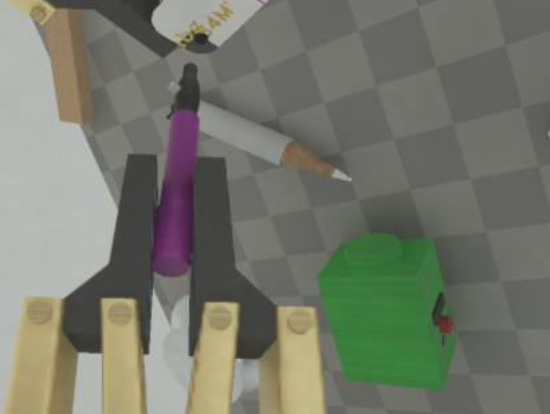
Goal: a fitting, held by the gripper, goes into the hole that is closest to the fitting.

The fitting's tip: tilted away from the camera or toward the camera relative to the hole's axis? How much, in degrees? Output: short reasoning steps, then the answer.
If it were straight, the fitting would be seen about 44° from end-on
It's seen about 36° from end-on
Its tail end leans 44 - 36 = 8° toward the camera, so its tip points away from the camera
=> Away, 8°
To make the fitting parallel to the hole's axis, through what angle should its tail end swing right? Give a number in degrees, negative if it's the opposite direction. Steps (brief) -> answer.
Tip at (190, 68)
50 mm back along its center line: (176, 200)
If it were straight, that would be at (181, 217)
The difference has a component of 5.5 px left
At about 4.23 px/mm, that's 5.5 / 4.23 = 1.3 mm
Its tail end leans asin(1.3 / 50) = 1° that way, so its tip points right
=> 1
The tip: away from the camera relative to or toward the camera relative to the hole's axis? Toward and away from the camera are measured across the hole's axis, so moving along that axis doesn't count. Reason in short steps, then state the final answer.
Tip at (190, 68), hole at (201, 38)
Gap along the axis ≈ 11.6 mm
Pushed straight in, it lands at (192, 40)
Its miss has a component of 2.8 px away from the camera
Scale that way ≈ 2.61 px/mm
Offset = 2.8 / 2.61 = 1.1 mm
=> Away
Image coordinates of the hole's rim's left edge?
(193, 38)
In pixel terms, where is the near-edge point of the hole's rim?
(201, 32)
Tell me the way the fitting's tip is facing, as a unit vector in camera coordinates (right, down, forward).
[0.08, -0.76, 0.64]
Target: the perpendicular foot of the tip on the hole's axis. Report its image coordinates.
(200, 66)
